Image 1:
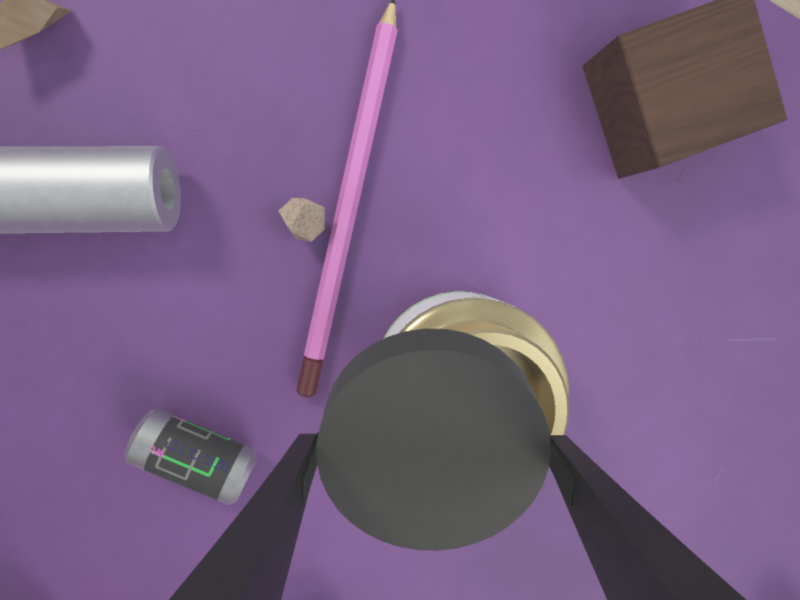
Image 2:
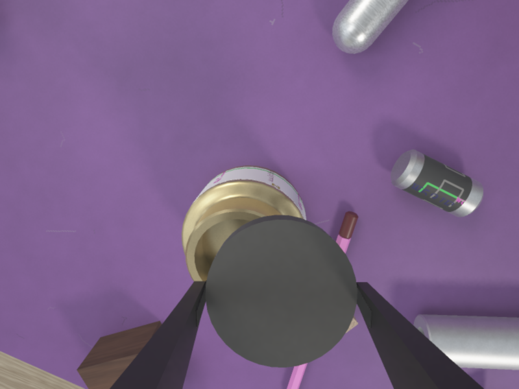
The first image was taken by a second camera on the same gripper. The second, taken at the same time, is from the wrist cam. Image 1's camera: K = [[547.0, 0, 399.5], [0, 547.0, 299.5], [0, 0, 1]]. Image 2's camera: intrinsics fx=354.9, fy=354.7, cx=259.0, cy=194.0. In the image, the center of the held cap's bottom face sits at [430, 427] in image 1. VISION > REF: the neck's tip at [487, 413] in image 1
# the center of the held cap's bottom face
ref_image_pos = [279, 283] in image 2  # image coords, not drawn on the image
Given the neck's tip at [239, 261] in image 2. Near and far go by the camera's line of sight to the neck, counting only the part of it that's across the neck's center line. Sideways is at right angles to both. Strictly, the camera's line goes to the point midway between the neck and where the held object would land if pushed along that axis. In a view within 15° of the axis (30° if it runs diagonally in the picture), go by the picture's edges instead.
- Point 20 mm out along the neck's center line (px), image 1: [504, 436]
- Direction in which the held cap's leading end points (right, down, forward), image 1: [0.00, -0.32, 0.95]
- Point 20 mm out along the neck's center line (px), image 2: [232, 285]
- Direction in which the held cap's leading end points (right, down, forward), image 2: [0.01, -0.08, 1.00]
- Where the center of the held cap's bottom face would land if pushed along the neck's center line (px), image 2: [280, 265]
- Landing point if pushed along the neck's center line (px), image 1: [424, 410]

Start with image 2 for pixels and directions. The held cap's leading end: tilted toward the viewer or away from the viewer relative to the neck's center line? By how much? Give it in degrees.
14 degrees away

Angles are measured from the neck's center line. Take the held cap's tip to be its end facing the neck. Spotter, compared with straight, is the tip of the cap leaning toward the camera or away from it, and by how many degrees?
Away from the camera, 14°

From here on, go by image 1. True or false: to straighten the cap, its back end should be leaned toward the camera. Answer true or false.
true

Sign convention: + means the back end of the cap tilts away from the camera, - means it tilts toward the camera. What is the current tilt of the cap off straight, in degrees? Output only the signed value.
+10
